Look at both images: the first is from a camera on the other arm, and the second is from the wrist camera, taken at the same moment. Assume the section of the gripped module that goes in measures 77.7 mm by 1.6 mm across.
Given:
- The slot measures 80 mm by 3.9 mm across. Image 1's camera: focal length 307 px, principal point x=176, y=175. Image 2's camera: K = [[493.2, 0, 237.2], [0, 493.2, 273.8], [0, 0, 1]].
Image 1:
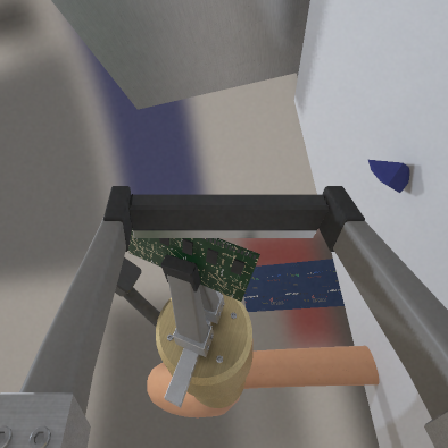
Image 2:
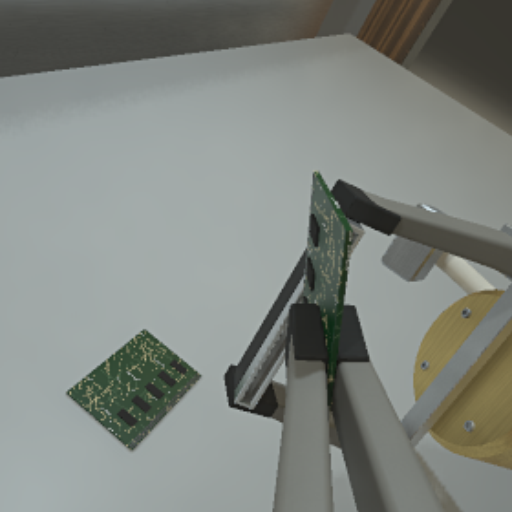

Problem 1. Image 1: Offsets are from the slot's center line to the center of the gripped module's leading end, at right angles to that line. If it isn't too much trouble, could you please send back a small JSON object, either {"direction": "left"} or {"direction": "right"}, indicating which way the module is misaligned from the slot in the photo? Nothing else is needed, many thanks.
{"direction": "left"}
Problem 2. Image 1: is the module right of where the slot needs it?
no
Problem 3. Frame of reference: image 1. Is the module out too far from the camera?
Yes
